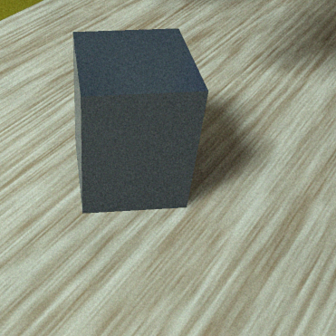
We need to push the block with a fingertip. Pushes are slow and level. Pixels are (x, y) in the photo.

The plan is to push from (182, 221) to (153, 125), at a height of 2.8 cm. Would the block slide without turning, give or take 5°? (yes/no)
no
